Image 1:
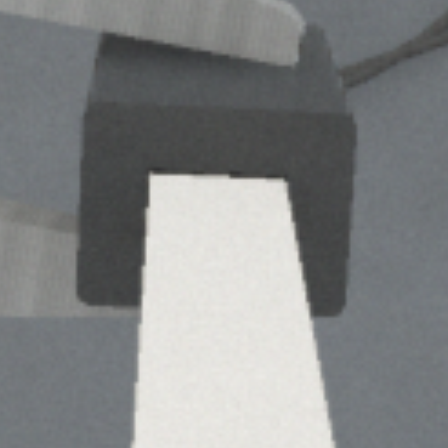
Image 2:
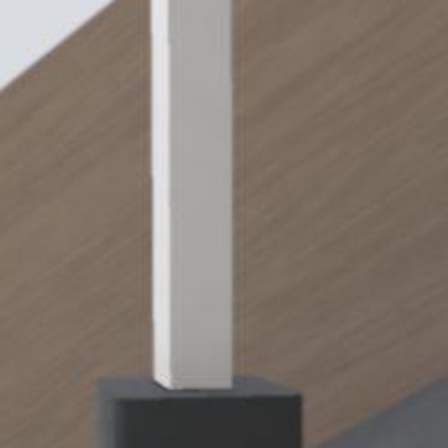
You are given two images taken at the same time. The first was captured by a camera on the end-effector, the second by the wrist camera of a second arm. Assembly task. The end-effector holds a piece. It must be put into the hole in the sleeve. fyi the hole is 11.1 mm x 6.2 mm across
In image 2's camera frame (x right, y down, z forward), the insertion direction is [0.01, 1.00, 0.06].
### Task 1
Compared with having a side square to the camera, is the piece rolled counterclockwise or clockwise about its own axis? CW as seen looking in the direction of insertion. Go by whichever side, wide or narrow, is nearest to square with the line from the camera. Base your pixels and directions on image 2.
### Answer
counterclockwise
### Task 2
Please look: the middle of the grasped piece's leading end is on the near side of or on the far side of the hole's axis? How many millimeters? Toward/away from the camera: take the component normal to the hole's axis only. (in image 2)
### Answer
0 mm
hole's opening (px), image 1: (215, 210)
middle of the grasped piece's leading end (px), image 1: (215, 211)
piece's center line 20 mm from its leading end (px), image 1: (219, 286)
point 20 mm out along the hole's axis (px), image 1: (218, 284)
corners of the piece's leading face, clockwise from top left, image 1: (150, 173), (284, 180), (280, 249), (147, 243)
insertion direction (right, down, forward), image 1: [0.02, -0.19, 0.98]
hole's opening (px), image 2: (191, 385)
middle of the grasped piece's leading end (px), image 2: (191, 383)
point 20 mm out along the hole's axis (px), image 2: (189, 174)
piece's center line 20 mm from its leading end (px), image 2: (190, 173)
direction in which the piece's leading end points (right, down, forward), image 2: [0.01, 1.00, 0.06]
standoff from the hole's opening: 0 mm
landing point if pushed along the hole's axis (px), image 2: (191, 385)
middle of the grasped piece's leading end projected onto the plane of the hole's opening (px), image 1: (215, 211)
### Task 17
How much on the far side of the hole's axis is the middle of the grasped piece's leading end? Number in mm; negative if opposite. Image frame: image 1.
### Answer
0
